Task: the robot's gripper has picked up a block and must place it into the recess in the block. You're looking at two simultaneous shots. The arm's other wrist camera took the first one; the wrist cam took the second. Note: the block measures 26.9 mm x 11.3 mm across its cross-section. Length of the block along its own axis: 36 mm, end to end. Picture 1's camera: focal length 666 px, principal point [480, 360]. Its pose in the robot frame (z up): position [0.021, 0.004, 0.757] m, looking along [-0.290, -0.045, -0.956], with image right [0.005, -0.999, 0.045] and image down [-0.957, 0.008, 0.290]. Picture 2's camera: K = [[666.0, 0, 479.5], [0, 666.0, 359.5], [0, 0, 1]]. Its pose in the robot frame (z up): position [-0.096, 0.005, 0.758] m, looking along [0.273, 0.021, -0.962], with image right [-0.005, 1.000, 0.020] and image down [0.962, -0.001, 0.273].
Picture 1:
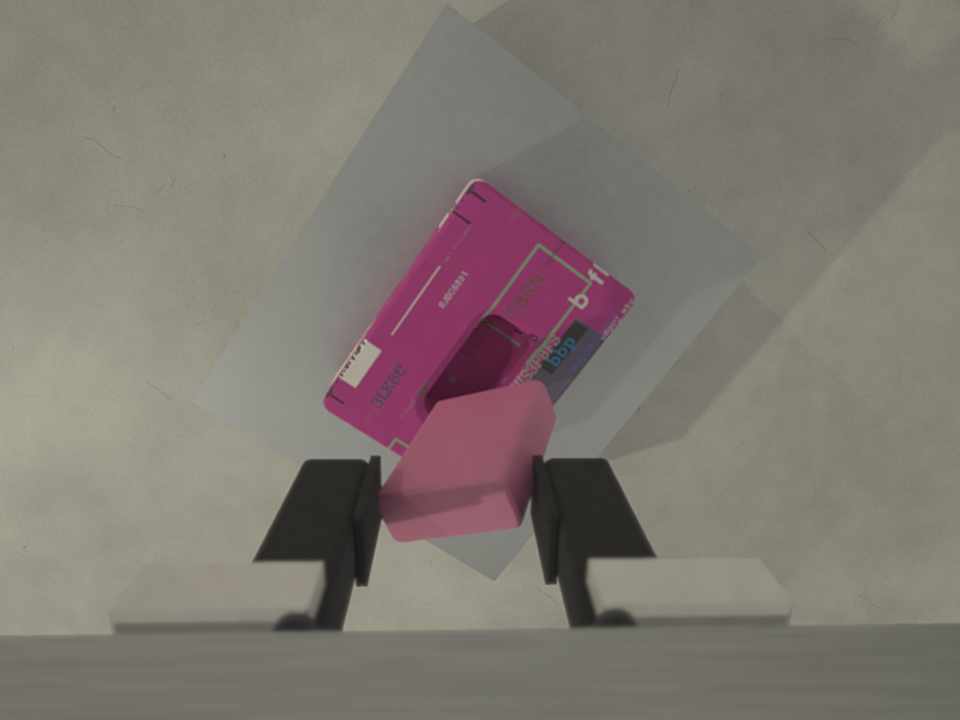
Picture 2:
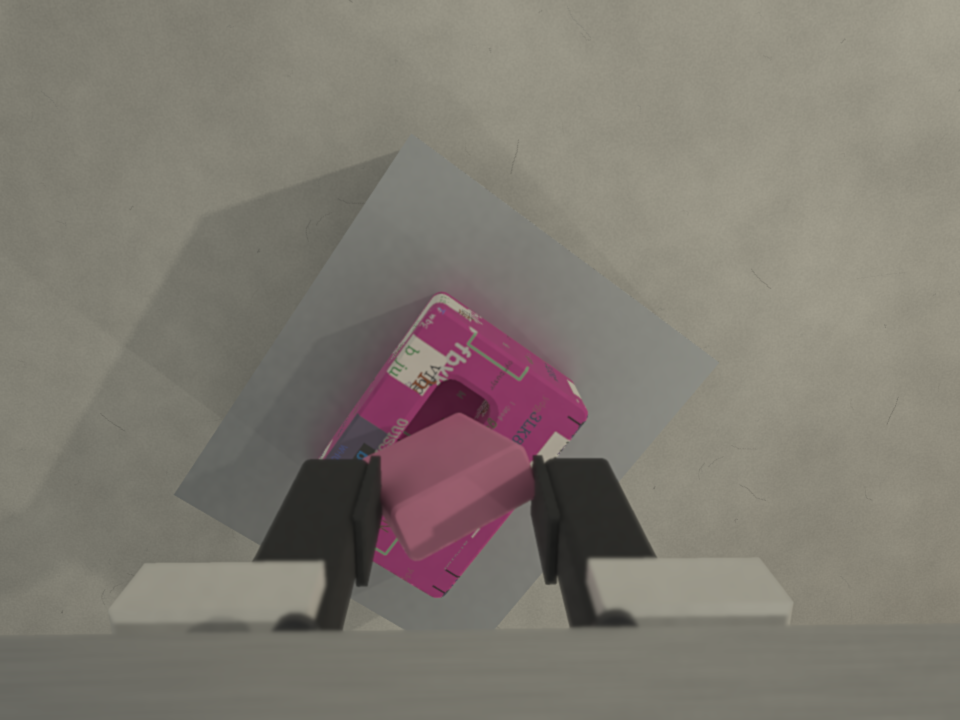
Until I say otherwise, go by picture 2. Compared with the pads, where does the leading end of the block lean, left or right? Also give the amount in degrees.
17° left
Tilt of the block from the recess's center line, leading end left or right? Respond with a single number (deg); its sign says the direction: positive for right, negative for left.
-16
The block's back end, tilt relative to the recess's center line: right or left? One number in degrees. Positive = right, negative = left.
+16
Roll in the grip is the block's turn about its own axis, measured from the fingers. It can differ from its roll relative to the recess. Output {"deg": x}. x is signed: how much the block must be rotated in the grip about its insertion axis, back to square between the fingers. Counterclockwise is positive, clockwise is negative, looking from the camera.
{"deg": -23}
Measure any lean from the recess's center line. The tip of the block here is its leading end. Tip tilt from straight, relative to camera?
13° away from the camera.
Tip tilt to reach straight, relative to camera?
13° toward the camera.
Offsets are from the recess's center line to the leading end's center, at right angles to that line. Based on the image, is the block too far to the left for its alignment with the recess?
Yes
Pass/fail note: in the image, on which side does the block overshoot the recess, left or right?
Left
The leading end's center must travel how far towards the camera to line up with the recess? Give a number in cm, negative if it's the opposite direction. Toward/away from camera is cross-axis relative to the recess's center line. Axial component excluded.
-0.21
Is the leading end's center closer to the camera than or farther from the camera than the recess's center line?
Closer
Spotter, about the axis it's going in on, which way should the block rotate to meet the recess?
Counterclockwise
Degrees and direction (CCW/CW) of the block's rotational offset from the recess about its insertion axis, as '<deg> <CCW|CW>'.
34 CW
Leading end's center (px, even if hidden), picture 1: [495, 411]
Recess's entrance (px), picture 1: [478, 378]
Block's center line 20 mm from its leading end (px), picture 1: [470, 461]
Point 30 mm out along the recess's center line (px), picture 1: [484, 424]
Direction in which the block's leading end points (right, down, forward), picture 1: [0.27, -0.44, 0.86]
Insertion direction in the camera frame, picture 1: [-0.05, -0.29, 0.96]
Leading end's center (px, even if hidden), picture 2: [419, 456]
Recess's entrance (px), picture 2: [436, 440]
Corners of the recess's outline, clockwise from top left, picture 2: [446, 375], [497, 409], [426, 501], [376, 470]
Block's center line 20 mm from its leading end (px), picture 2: [443, 479]
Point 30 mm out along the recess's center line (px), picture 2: [429, 496]
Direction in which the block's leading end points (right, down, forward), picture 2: [-0.33, -0.09, 0.94]
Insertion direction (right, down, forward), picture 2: [-0.02, -0.27, 0.96]
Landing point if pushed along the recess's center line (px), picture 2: [423, 430]
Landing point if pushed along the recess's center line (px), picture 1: [490, 387]
